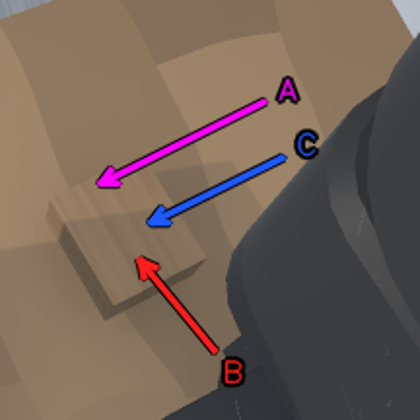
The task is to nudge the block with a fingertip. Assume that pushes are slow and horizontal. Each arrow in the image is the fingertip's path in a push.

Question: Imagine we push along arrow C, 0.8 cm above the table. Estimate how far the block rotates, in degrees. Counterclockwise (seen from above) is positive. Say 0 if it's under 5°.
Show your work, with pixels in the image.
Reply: The push goes from [282, 157] to [151, 222].
In the image, it goes mostly left.
The center of mass is at [123, 237].
The push's line passes through the center of mass.
Pushing left, through the center of mass, slides it with almost no turn.
Answer: 0
